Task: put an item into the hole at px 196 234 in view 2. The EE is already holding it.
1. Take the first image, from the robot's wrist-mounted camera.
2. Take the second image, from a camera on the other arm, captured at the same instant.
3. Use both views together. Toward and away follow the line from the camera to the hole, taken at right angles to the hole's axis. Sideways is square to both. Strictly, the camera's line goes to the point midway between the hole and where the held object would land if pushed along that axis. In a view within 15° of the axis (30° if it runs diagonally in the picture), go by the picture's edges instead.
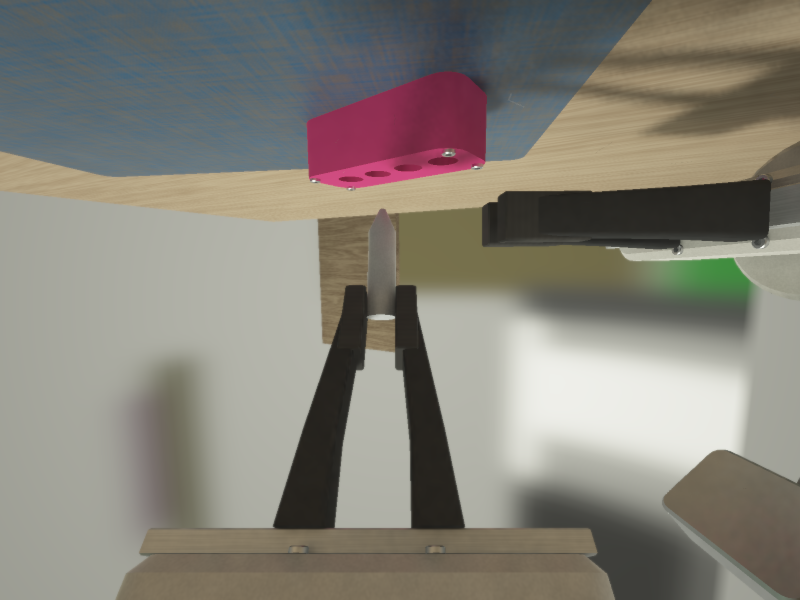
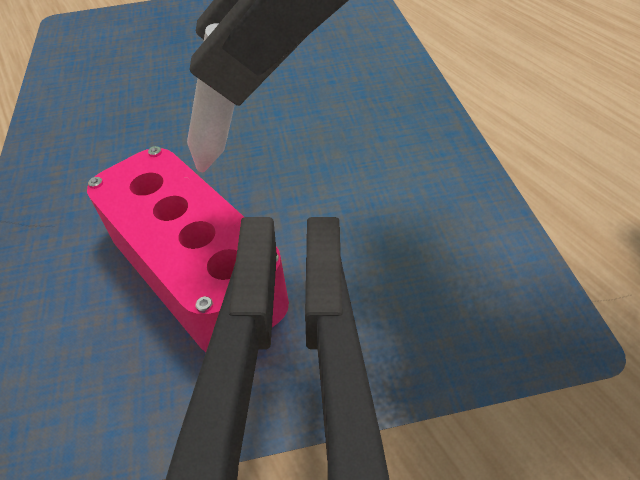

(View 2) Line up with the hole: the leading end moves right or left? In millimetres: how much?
left, 9 mm
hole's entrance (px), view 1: (408, 168)
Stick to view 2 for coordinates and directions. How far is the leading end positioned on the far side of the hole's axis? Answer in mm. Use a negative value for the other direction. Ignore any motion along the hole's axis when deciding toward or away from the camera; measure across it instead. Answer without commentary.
10
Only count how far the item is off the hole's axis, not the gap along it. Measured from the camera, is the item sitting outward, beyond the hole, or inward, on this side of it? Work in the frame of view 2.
Outward
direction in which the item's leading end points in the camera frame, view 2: [-0.30, 0.65, 0.69]
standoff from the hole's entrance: 20 mm
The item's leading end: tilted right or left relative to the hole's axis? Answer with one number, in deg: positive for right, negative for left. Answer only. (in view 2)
-20
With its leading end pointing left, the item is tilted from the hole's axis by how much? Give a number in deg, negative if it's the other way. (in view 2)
20
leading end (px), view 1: (382, 210)
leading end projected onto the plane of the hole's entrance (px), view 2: (213, 209)
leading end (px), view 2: (201, 169)
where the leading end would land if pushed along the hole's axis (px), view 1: (381, 165)
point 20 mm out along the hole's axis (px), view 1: (408, 210)
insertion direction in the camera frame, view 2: [0.06, 0.66, 0.75]
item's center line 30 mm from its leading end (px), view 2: (215, 98)
